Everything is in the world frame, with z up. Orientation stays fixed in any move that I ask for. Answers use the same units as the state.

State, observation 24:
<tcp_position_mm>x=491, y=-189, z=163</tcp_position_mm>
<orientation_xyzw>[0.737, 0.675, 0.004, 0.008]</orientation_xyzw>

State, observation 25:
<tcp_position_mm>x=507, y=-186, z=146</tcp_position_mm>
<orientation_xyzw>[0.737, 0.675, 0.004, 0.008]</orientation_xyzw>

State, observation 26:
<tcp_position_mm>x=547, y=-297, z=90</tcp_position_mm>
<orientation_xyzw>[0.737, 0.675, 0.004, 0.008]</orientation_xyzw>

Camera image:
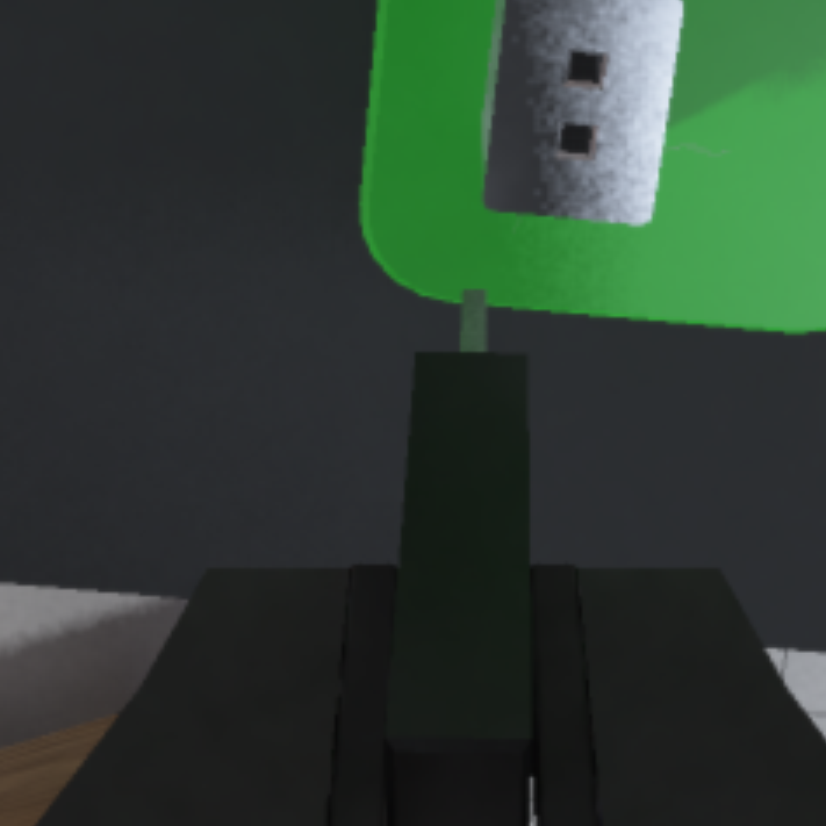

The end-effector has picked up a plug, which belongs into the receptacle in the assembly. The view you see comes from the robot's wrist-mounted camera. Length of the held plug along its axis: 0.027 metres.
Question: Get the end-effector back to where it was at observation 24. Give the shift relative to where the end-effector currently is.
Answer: x=-56, y=108, z=73
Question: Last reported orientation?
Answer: [0.737, 0.675, 0.004, 0.008]
